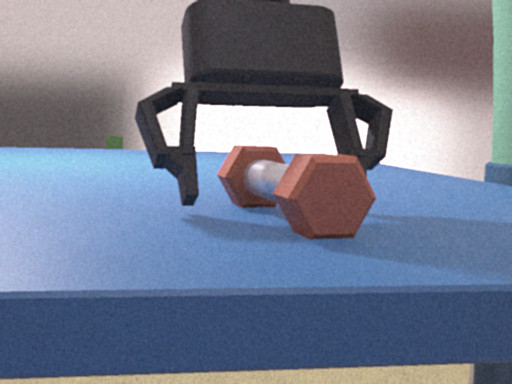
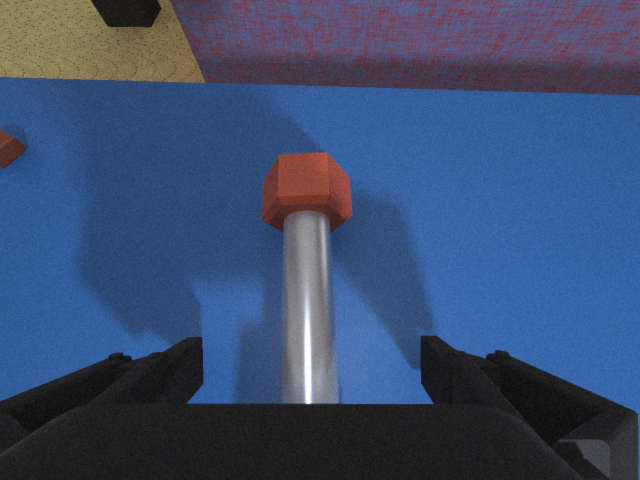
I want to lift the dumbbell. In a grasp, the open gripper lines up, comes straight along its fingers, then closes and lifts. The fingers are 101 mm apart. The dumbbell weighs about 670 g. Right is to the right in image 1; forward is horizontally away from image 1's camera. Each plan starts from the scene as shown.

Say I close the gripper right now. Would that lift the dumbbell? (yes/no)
yes

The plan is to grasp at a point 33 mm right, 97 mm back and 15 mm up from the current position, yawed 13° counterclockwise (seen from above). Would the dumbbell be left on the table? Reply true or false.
true

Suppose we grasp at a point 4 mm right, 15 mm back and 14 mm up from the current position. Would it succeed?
Yes

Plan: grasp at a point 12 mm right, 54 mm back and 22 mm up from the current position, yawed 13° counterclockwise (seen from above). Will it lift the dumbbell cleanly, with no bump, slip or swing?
No

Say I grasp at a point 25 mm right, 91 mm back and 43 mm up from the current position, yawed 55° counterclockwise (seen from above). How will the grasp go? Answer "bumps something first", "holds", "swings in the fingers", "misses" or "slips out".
misses

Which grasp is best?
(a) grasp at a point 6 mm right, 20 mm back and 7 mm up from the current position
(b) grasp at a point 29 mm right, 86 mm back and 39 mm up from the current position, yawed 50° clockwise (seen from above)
(a)

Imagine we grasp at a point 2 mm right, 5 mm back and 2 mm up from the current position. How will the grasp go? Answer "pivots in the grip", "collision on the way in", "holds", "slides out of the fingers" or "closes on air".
holds

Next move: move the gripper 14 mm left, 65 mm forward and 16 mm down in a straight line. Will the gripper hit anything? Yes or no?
Yes

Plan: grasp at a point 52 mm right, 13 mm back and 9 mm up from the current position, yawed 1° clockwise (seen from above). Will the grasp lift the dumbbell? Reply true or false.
false

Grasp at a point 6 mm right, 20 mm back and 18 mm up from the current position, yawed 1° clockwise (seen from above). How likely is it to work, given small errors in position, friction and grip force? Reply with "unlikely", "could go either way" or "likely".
could go either way

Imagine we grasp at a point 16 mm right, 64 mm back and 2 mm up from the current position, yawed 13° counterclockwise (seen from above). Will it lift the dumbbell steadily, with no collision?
No.
